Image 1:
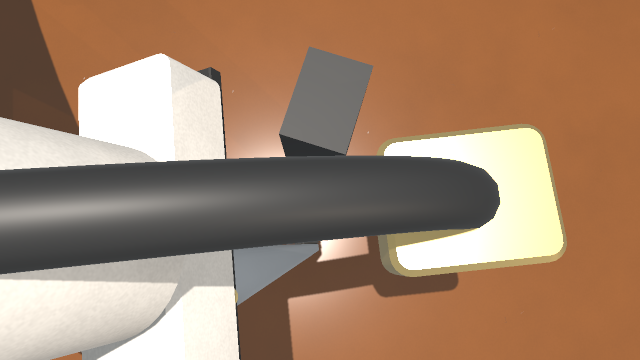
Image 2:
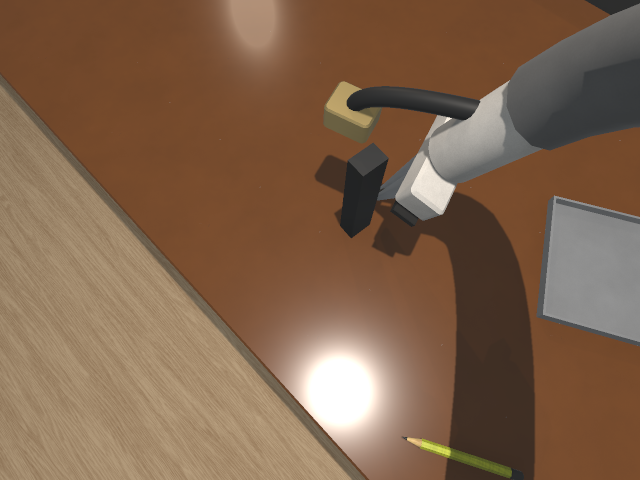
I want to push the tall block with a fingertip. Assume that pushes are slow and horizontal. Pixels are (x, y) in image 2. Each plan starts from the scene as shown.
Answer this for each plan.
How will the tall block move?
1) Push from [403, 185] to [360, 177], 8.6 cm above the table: It starts to tip over.
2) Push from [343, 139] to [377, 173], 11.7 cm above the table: It starts to tip over.
